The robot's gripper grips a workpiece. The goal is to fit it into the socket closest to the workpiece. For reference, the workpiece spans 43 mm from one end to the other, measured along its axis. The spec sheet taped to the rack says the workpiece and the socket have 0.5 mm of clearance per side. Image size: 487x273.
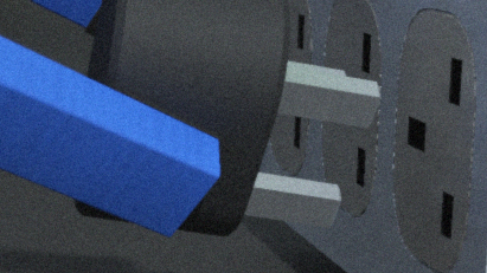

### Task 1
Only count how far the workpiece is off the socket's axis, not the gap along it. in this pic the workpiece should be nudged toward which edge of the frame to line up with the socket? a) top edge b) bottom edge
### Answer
b
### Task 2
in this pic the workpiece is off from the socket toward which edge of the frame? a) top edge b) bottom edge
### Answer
a
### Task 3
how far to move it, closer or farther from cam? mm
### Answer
closer, 3.1 mm
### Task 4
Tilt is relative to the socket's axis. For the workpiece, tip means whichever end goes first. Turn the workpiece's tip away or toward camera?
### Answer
away
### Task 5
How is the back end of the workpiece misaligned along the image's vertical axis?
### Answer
Tilted up
